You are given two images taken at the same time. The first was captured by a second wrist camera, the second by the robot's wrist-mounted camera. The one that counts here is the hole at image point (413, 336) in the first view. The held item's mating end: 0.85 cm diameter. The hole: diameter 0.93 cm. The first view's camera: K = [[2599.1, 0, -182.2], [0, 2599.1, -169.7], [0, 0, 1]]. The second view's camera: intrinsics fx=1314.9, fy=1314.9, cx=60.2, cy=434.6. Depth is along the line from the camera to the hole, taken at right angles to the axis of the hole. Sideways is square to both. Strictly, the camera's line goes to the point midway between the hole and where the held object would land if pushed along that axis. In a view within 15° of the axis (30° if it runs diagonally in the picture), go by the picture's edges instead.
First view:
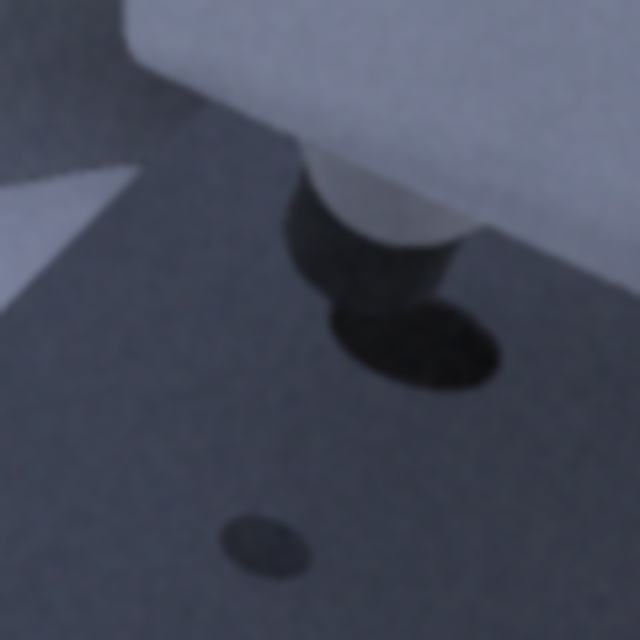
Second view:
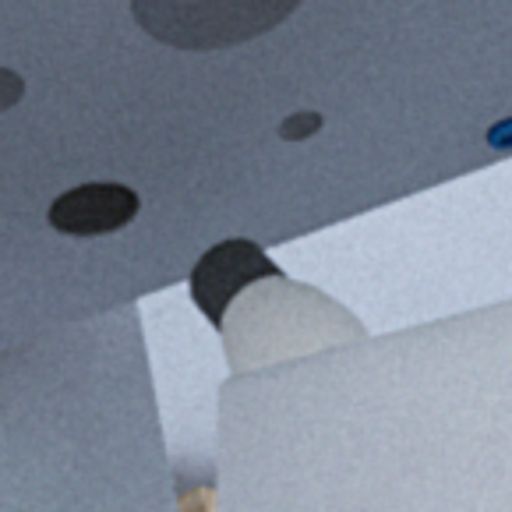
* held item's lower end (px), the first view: (364, 243)
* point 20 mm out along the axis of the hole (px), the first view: (505, 29)
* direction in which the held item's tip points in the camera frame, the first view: [-0.06, 0.64, 0.77]
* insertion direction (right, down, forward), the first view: [-0.14, 0.89, 0.43]
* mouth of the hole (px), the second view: (93, 210)
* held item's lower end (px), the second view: (224, 272)
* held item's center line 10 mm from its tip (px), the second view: (277, 332)
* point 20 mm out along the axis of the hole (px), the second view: (125, 379)
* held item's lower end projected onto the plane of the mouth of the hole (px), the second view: (202, 177)
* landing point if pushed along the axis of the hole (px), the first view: (313, 424)
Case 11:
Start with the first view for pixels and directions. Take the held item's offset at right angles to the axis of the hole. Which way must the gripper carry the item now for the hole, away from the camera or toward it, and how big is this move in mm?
Away from the camera, 11.0 mm.
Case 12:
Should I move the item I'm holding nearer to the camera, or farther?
I should move it farther.
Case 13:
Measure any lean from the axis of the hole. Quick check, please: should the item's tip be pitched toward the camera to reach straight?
Yes
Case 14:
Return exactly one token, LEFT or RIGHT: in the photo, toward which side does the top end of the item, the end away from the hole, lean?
RIGHT
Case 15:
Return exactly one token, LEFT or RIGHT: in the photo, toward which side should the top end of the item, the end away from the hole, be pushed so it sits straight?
LEFT
